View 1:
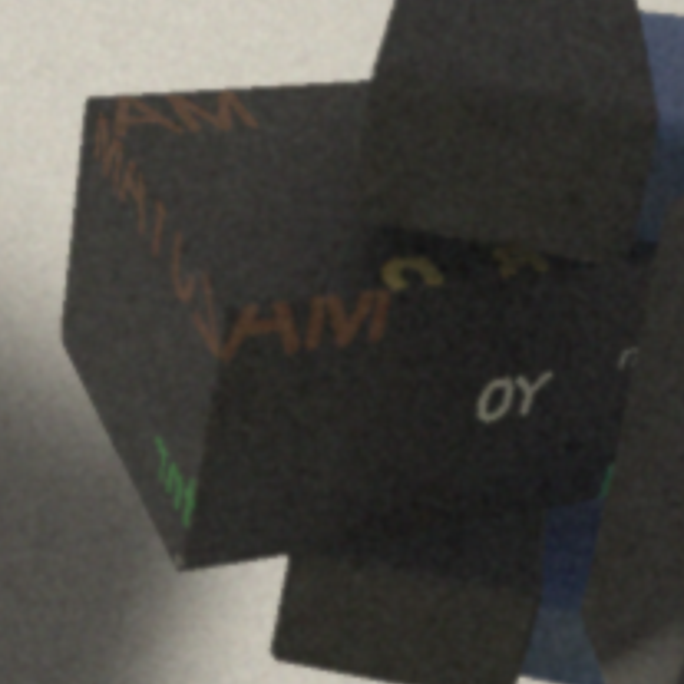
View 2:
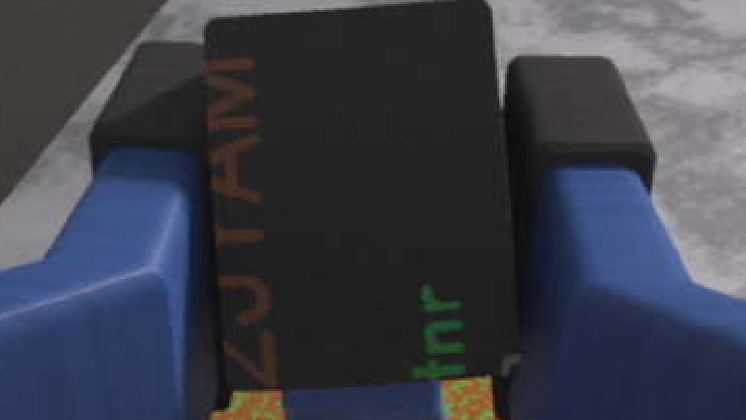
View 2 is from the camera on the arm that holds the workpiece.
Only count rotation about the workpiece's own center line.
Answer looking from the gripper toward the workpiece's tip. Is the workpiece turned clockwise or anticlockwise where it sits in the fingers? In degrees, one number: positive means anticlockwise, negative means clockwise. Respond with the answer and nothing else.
+6
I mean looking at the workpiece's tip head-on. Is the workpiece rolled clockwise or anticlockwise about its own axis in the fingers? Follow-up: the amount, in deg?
Clockwise, 6°
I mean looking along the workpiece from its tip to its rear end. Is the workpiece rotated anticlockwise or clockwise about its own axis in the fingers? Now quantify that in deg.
Clockwise, 6°
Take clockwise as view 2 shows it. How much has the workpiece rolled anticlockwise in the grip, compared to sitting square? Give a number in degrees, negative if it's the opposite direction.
+6
